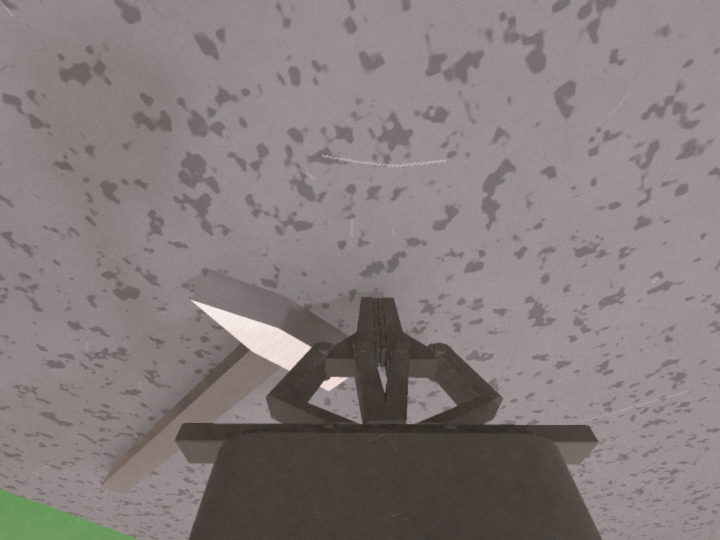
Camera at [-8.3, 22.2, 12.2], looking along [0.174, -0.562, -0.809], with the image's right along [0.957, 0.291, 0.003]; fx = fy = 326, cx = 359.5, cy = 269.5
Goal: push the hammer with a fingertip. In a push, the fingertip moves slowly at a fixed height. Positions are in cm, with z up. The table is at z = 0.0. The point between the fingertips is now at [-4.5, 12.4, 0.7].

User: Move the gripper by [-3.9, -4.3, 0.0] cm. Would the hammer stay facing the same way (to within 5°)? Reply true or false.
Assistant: true

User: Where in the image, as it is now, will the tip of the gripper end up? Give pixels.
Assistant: [280, 347]

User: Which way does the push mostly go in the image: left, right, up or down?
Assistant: left

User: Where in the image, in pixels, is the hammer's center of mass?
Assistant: [270, 353]

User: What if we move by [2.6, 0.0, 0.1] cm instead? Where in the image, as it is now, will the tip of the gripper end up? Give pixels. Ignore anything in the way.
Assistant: [427, 319]
